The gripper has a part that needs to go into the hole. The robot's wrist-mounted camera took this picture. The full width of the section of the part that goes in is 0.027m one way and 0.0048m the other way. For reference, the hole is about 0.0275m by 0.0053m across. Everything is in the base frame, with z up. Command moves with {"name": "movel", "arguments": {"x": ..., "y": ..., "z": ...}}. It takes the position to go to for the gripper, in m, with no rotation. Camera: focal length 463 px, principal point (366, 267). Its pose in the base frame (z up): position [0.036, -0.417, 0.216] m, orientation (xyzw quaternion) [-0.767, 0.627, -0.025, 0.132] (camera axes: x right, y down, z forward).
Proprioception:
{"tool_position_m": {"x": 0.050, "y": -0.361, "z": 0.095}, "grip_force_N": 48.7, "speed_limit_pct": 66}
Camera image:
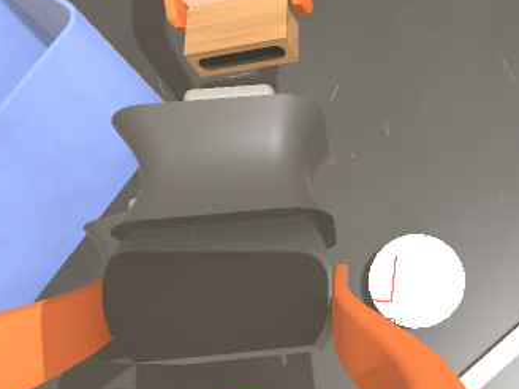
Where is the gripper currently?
{"x": 0.050, "y": -0.361, "z": 0.095}

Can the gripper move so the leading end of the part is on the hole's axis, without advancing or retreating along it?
{"name": "movel", "arguments": {"x": 0.051, "y": -0.365, "z": 0.097}}
